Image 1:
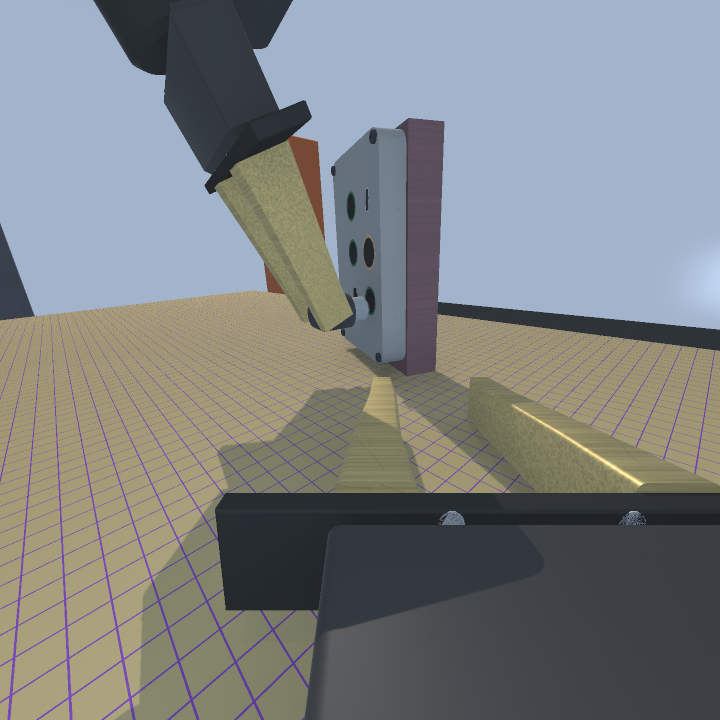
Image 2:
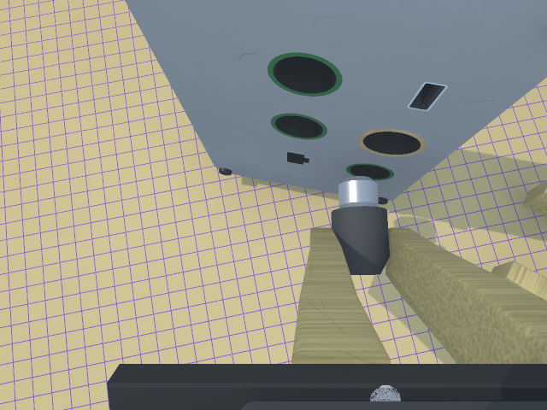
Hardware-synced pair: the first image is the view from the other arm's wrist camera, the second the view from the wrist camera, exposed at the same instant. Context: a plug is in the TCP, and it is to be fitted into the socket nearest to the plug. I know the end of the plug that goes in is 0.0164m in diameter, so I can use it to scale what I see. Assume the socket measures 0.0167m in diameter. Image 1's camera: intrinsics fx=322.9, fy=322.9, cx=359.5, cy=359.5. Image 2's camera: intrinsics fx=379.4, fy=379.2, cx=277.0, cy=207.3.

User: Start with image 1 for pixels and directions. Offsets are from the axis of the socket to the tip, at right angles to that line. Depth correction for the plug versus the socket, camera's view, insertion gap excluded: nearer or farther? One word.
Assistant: nearer

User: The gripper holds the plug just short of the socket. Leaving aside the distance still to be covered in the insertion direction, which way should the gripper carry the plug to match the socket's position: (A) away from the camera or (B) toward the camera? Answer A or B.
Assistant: B

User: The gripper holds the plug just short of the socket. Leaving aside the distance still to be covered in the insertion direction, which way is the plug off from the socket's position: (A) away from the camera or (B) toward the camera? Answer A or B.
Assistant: A

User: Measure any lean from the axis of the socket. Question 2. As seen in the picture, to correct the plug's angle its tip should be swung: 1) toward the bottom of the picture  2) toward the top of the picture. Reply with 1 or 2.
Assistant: 1

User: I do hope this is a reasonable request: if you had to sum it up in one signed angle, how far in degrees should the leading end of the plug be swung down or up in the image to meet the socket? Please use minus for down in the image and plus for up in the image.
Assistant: -2°

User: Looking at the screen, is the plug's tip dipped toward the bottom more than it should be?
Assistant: No

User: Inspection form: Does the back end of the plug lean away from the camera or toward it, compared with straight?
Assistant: The back end leans 11° toward the camera.

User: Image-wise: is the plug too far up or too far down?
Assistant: Too far down
